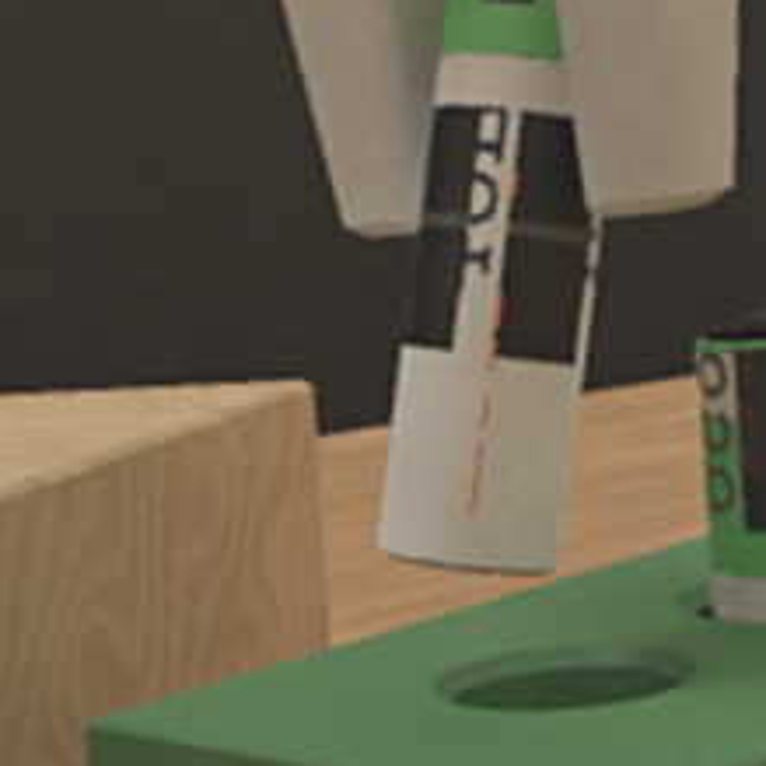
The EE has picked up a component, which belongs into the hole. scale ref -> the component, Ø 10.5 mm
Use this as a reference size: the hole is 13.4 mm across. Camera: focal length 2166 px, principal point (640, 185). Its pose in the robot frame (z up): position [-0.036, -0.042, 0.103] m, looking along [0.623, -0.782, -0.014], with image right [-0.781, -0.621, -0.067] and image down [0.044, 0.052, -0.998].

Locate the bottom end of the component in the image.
(467, 562)

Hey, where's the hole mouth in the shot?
(565, 675)

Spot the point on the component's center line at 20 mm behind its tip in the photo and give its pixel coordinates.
(510, 217)

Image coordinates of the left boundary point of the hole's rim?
(449, 685)

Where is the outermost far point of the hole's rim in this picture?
(561, 649)

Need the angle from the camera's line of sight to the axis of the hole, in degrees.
77

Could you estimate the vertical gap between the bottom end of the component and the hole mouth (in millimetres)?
6.9

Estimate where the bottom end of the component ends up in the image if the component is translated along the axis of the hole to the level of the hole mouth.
(475, 680)

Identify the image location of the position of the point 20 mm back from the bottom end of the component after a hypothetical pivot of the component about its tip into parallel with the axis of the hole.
(443, 215)

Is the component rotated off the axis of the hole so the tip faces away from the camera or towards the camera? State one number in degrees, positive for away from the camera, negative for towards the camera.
-4

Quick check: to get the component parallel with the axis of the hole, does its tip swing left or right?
right

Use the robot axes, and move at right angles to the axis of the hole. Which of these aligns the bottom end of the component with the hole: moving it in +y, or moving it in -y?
-y

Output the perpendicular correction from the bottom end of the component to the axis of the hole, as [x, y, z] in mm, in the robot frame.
[-4.2, -3.1, 0.0]

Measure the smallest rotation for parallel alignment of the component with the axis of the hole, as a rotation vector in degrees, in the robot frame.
[-11, 5, 0]

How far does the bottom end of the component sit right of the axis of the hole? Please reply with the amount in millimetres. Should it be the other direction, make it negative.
-5.2

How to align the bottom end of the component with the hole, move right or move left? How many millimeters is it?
5.2 mm right

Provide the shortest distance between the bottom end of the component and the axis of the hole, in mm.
5.2
